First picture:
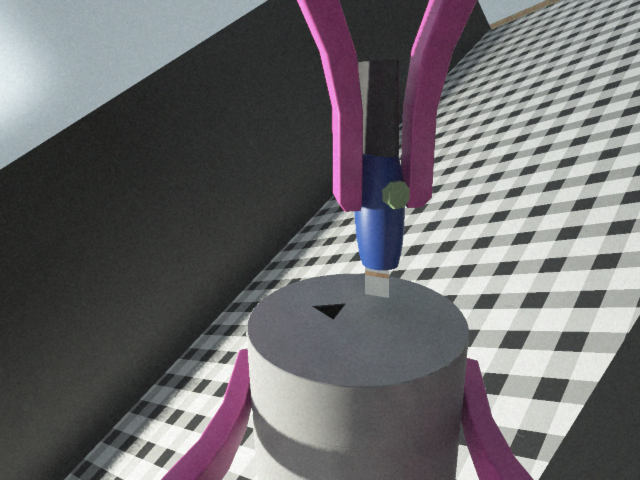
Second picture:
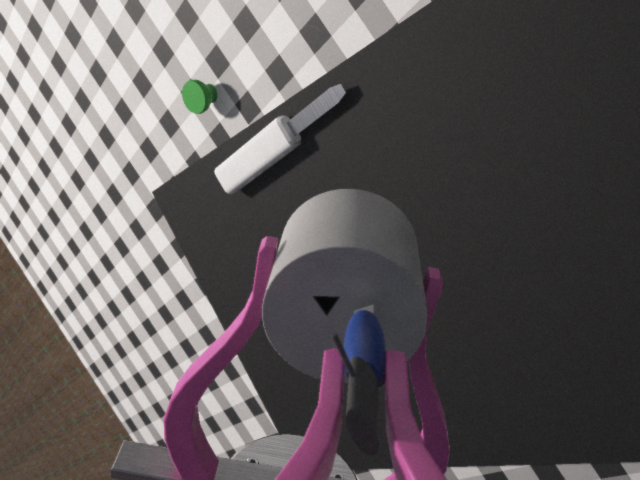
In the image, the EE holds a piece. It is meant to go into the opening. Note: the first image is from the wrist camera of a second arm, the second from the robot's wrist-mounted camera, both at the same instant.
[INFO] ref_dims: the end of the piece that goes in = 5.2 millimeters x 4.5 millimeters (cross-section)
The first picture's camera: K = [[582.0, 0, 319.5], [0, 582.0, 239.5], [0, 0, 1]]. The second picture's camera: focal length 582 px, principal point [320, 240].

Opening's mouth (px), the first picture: [330, 309]
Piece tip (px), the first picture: [380, 293]
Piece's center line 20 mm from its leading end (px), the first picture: [379, 195]
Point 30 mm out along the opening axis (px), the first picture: [328, 163]
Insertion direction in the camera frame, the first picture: [0.02, 0.93, 0.38]
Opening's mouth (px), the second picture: [326, 303]
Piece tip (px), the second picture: [366, 312]
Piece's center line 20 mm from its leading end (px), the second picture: [364, 356]
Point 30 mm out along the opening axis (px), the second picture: [316, 383]
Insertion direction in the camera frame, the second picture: [0.08, -0.46, 0.88]
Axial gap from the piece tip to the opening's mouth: 3 mm
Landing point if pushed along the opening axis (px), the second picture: [366, 305]
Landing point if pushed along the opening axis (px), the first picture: [379, 306]
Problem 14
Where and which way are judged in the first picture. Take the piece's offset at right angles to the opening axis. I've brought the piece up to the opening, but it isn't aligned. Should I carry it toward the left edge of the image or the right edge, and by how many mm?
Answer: The left edge, 10 mm
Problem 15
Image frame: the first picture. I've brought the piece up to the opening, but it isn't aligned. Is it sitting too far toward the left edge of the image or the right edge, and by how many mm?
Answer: The right edge, 10 mm
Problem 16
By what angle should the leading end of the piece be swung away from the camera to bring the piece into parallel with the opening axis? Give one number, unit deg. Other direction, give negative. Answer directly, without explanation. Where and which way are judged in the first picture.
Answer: 6
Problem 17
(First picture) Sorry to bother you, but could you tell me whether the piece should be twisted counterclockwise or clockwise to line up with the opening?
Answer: Clockwise
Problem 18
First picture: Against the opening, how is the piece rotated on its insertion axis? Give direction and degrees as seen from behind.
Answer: Anticlockwise 22°
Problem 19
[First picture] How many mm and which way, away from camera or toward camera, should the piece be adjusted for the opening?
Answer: 1 mm toward the camera.
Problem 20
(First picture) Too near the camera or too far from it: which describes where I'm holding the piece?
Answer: Too far from it.
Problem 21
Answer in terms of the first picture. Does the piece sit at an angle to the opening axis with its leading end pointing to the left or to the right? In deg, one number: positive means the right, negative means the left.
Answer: 2
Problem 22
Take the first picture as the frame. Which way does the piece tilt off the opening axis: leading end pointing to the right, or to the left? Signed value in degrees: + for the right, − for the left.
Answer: 2
